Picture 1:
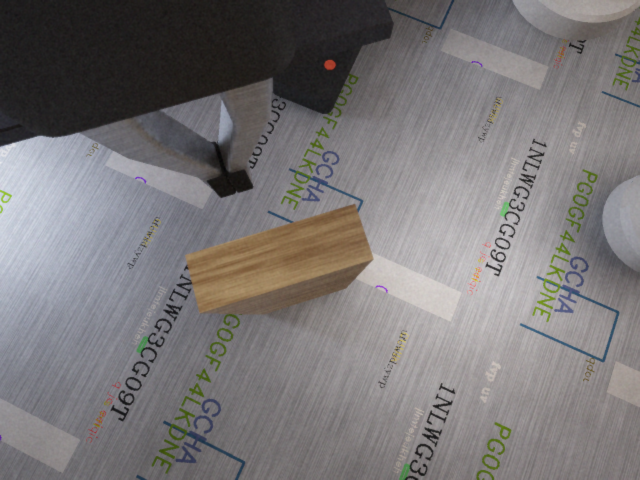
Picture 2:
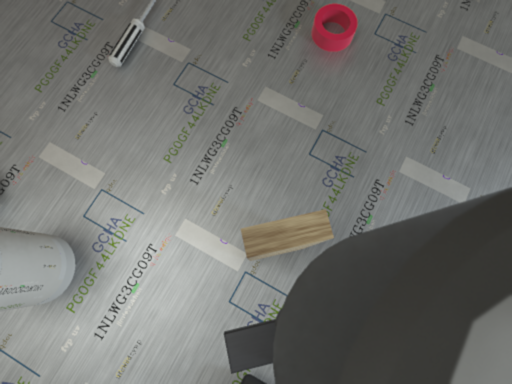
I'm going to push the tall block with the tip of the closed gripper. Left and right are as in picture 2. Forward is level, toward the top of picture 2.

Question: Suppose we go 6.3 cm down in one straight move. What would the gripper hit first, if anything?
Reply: Nothing
